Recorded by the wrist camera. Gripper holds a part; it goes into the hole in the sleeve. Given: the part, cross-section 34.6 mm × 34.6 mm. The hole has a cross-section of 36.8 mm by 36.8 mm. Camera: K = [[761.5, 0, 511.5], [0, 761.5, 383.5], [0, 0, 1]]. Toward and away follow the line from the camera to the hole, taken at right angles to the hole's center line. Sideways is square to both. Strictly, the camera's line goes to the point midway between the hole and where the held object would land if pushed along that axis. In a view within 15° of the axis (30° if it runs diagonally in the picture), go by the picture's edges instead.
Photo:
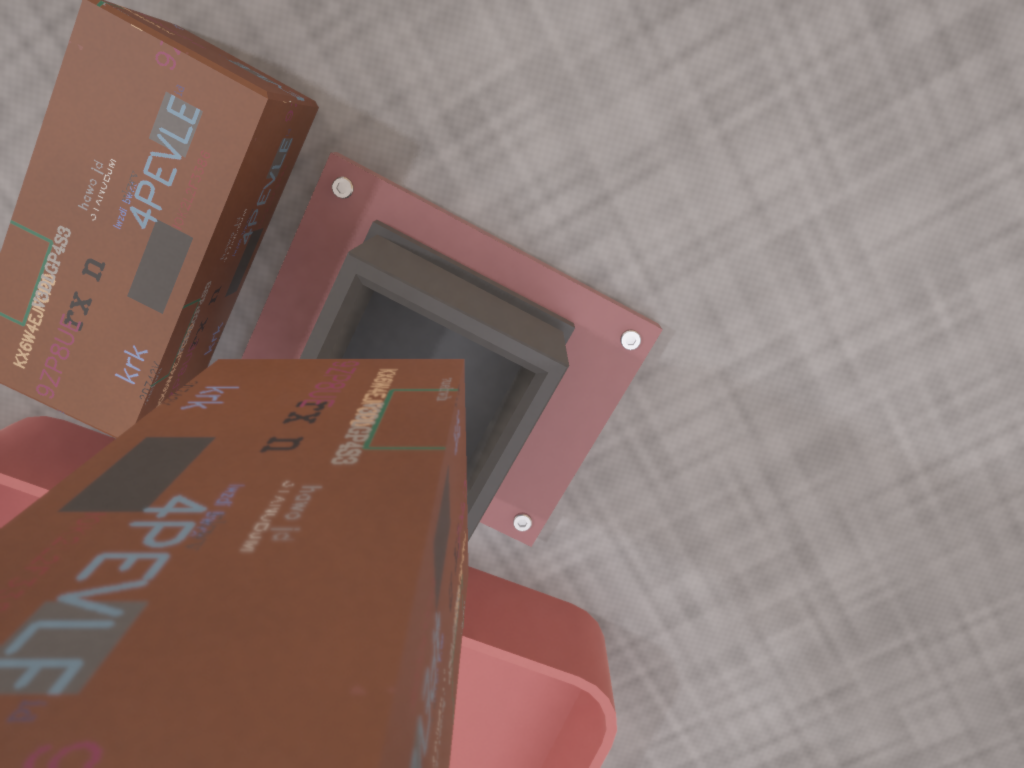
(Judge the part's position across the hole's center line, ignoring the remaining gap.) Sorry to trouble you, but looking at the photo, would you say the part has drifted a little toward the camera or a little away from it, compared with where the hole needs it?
toward
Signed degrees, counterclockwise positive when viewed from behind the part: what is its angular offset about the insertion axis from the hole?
+28
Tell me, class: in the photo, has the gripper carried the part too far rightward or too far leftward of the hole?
It has carried it too far leftward.
